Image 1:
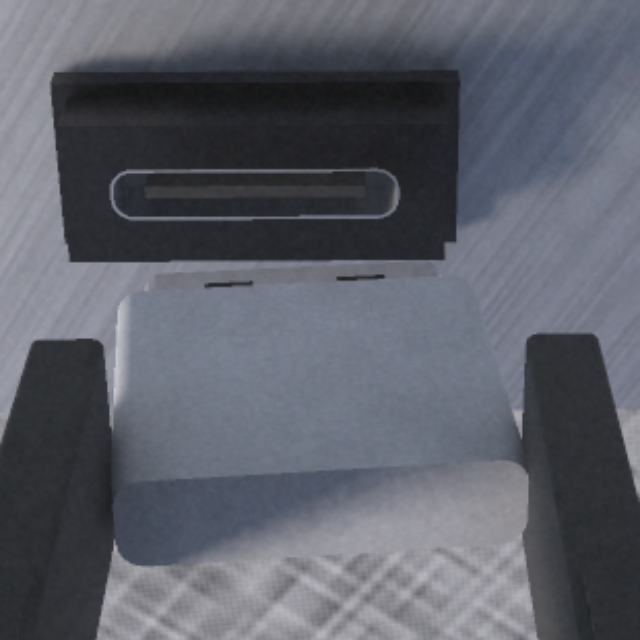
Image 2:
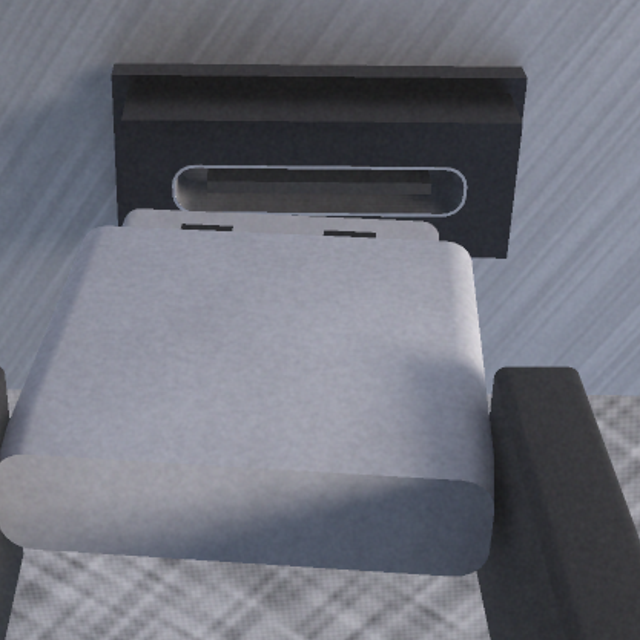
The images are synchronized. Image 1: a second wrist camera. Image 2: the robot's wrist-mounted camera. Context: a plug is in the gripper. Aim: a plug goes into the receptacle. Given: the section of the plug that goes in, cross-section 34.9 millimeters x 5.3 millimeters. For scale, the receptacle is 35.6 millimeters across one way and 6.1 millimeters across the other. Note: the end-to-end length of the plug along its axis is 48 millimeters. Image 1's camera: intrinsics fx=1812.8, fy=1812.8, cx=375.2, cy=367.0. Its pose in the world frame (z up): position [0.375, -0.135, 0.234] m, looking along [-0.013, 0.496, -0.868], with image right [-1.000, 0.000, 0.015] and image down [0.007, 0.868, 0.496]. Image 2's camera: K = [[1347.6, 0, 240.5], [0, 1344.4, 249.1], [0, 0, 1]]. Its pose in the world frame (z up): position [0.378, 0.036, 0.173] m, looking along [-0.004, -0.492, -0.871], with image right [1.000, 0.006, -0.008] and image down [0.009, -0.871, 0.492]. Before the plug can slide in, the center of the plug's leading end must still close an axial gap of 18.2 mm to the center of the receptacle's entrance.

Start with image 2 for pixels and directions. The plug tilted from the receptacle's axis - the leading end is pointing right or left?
right
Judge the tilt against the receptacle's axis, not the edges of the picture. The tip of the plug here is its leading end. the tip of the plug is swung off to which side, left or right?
right
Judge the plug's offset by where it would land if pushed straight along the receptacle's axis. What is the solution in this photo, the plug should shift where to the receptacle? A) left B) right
B
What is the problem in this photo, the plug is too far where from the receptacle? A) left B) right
A
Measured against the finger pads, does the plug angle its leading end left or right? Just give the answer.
right
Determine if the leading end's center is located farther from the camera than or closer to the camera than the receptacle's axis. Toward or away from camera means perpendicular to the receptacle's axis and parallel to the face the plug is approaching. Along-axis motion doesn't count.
closer
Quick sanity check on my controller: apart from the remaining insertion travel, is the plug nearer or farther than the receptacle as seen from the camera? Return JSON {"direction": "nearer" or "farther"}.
{"direction": "nearer"}
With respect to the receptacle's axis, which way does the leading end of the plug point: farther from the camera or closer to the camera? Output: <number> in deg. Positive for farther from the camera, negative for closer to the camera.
0.8
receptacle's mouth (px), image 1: [255, 194]
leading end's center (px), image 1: [293, 286]
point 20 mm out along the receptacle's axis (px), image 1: [247, 265]
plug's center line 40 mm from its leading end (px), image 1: [317, 470]
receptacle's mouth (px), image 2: [319, 191]
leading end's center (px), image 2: [280, 235]
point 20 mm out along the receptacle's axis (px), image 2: [327, 272]
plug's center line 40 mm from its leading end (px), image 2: [248, 458]
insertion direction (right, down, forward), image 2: [0.01, -0.49, 0.87]
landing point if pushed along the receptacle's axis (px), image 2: [277, 163]
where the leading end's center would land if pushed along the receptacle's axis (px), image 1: [297, 220]
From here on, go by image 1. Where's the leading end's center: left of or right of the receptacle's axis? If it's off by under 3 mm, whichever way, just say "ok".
right
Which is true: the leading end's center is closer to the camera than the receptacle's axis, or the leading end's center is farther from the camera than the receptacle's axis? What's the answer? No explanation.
farther
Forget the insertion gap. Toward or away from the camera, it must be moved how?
Toward the camera
